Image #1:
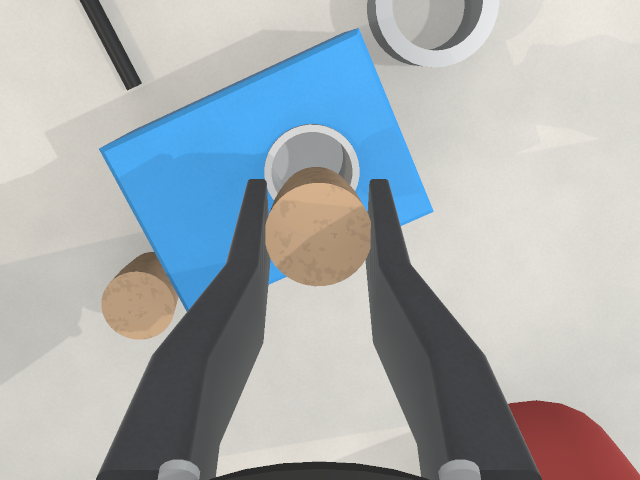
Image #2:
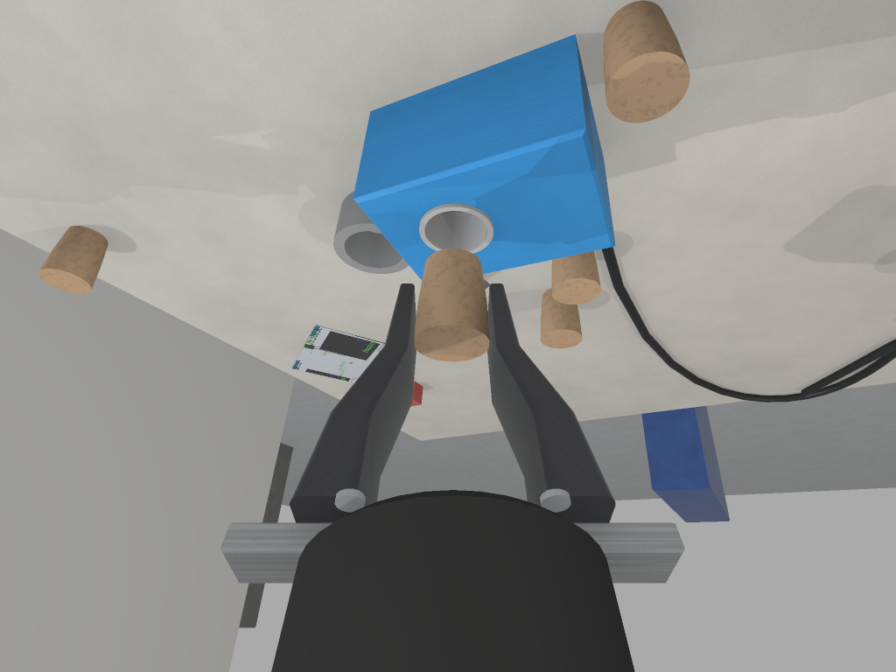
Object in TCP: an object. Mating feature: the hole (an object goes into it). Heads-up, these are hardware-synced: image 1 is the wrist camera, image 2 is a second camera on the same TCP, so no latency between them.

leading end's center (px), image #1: (315, 203)
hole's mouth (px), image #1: (312, 172)
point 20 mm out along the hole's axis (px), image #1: (315, 185)
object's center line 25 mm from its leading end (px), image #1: (318, 229)
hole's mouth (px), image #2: (456, 232)
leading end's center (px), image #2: (453, 266)
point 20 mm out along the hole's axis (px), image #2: (453, 277)
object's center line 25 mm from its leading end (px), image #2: (451, 330)
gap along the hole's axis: 18.8 mm
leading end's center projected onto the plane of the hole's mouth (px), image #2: (456, 223)
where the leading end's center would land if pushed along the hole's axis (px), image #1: (312, 189)

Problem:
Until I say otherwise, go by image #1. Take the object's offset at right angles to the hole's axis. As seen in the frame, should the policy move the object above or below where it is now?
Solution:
Above

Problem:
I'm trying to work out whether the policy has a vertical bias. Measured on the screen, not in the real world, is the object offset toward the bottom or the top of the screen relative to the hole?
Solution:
Bottom

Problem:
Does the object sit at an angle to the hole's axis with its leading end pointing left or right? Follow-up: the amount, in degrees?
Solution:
right, 2°

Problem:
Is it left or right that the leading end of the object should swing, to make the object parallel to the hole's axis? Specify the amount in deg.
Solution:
left, 2°

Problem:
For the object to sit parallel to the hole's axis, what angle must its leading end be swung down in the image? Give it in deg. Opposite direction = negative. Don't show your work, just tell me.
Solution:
1
